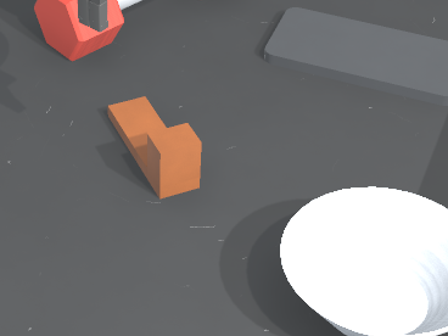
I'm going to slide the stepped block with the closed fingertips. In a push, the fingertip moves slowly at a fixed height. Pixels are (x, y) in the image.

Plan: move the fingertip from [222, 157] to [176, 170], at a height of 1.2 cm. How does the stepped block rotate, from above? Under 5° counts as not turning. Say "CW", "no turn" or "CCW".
CW
